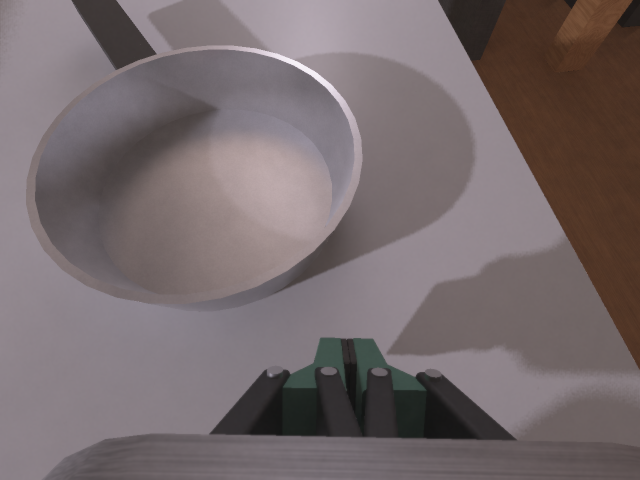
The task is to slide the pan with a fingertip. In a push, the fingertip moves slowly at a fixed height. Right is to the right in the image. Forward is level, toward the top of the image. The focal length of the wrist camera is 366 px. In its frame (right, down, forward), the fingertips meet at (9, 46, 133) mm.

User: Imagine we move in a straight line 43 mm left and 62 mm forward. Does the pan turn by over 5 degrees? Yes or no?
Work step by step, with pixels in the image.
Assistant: The push goes from (345, 366) to (243, 220).
In the image, it goes mostly up.
The center of mass is at (206, 171). Projected to the push's height, it's at (201, 158).
The push's line passes through the center of mass.
Pushing up, through the center of mass, slides it with almost no turn.
Answer: No
